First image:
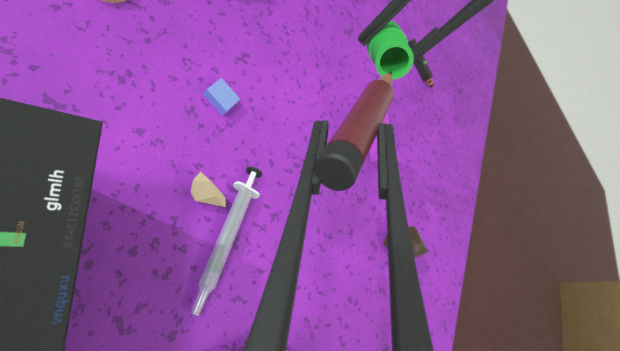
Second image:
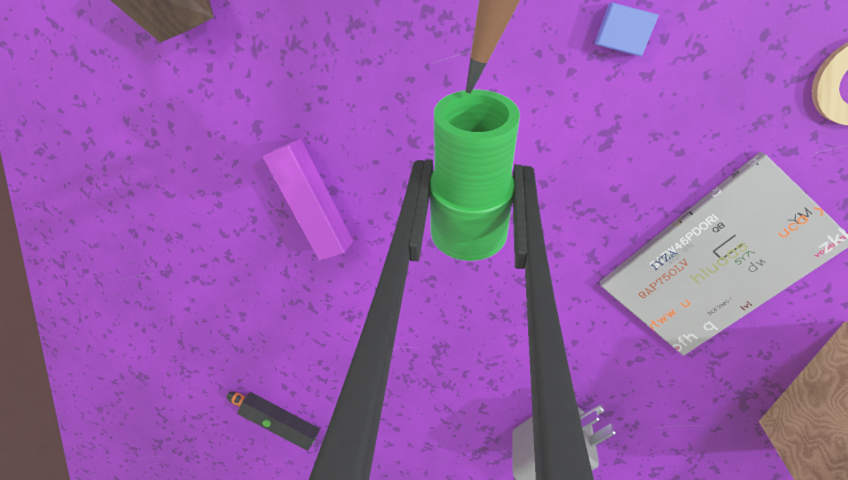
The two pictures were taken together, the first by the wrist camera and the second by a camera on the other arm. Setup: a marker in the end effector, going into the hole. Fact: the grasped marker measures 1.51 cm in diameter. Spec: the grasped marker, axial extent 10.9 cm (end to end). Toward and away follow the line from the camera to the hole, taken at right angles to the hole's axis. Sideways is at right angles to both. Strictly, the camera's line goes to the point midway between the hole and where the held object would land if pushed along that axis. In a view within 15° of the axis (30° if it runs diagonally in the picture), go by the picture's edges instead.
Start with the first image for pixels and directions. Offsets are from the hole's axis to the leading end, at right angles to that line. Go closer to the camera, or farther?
Closer.
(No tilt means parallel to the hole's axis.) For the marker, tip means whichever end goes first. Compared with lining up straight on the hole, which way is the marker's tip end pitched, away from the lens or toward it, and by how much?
Away from the lens, 11°
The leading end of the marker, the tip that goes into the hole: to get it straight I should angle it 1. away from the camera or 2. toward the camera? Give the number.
2
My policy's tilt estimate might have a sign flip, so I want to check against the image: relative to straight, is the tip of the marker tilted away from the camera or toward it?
The tip is tilted away from the camera.
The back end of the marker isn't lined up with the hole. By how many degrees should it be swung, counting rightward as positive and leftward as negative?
+15°
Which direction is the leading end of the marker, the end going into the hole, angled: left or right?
right
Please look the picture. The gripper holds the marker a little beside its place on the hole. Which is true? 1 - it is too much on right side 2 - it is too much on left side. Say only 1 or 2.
2
